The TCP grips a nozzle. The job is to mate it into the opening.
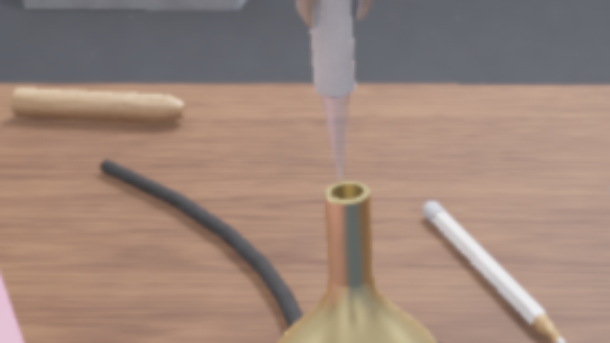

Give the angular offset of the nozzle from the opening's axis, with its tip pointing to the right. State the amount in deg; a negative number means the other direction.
1
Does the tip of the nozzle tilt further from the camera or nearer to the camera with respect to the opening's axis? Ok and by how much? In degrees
0 degrees
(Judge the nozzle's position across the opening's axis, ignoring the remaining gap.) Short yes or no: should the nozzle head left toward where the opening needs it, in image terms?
No
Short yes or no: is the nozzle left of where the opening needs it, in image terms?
Yes
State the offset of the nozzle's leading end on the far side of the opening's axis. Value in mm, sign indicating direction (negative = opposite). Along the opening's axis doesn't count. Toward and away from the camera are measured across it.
3
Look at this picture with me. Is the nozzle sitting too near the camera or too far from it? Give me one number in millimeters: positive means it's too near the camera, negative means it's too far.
-3 mm
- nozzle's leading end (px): (340, 178)
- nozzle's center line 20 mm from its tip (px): (336, 109)
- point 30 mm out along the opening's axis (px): (342, 85)
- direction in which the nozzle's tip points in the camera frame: [0.01, 0.93, 0.37]
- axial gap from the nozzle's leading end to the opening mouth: 2 mm
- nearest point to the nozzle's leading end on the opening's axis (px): (347, 183)
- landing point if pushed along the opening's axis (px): (340, 186)
